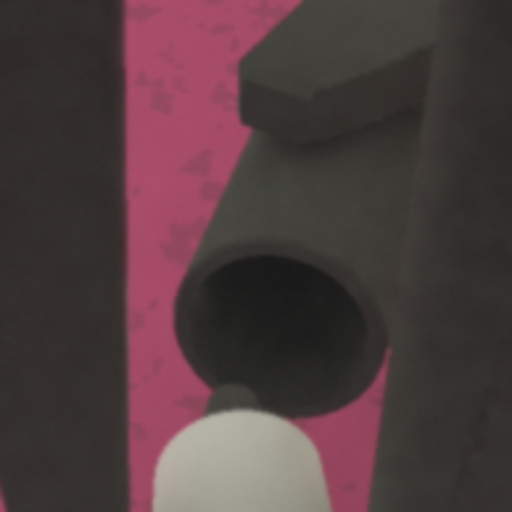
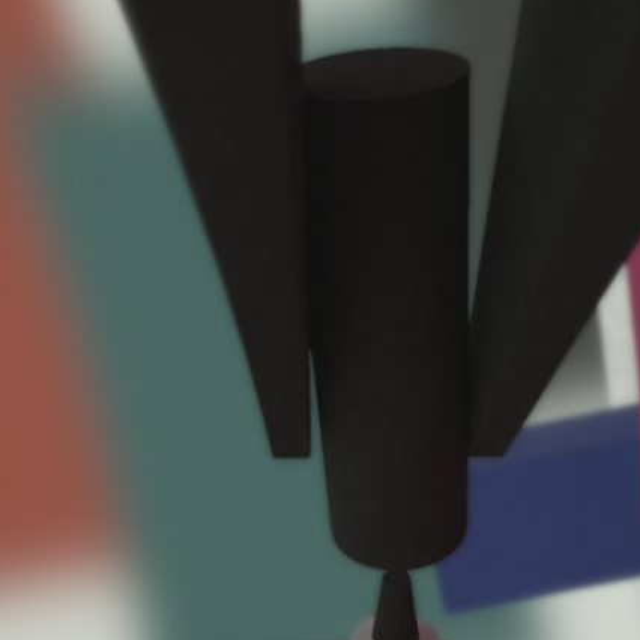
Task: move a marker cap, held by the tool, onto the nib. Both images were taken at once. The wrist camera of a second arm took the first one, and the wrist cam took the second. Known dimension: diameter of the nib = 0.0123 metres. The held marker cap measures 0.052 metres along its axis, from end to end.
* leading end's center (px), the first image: (277, 334)
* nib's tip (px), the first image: (231, 406)
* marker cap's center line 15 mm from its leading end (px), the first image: (319, 224)
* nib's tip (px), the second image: (396, 576)
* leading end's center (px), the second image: (398, 524)
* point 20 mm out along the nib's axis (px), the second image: (399, 425)
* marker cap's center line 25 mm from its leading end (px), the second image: (389, 342)
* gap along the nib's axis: 8.9 mm
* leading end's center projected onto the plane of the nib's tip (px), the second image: (397, 591)
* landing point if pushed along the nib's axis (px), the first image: (285, 403)

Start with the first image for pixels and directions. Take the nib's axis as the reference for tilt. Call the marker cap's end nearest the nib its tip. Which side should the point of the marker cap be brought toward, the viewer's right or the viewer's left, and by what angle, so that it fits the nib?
The viewer's right, 17°

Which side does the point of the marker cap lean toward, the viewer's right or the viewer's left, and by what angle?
The viewer's left, 17°

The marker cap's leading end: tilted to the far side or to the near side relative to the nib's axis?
far side

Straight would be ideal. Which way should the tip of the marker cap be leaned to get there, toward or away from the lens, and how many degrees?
Toward the lens, 2°
